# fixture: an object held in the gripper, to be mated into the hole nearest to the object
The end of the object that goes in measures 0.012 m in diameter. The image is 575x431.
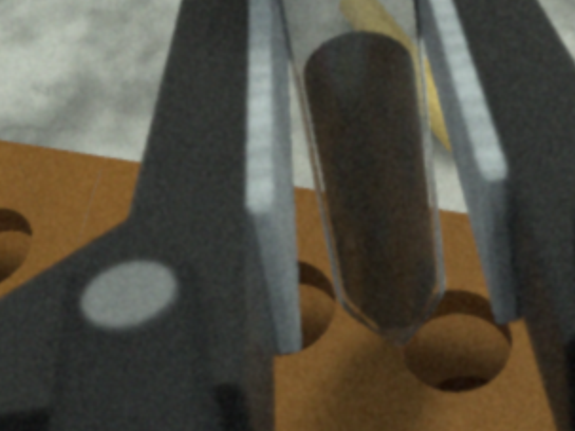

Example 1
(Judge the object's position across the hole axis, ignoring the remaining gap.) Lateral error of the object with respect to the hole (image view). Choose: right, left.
Left

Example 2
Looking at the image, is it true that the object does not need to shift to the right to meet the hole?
No

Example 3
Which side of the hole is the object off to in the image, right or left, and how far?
Left, 6 mm

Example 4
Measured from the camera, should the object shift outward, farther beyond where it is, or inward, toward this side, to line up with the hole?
Inward

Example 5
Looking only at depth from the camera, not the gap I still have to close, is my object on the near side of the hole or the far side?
It's on the far side.
